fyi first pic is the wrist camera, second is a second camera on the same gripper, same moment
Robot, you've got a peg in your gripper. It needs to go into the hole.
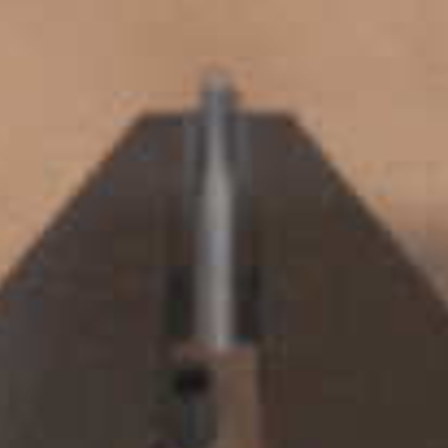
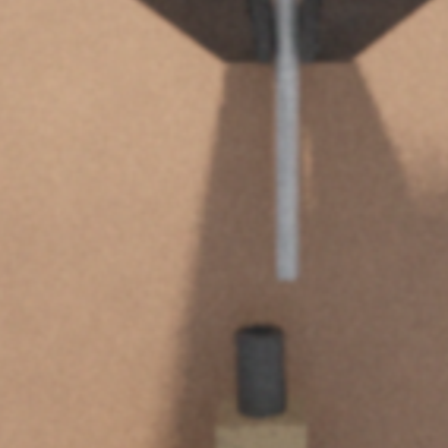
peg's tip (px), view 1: (216, 340)
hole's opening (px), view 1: (187, 379)
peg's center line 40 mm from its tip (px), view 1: (216, 130)
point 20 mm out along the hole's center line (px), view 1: (181, 285)
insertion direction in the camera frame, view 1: [0.02, 0.82, 0.57]
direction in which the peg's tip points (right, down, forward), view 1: [-0.01, 0.81, 0.59]
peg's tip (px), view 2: (286, 276)
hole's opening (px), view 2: (259, 329)
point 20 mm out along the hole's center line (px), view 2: (254, 201)
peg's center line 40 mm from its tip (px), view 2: (286, 8)
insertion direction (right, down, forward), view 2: [0.03, 0.99, 0.16]
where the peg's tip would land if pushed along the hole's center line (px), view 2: (288, 328)
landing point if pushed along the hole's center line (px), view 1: (218, 378)
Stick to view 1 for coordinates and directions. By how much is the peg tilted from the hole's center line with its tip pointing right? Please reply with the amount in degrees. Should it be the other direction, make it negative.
-2
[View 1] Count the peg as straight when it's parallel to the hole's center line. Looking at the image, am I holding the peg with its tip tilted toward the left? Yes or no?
Yes
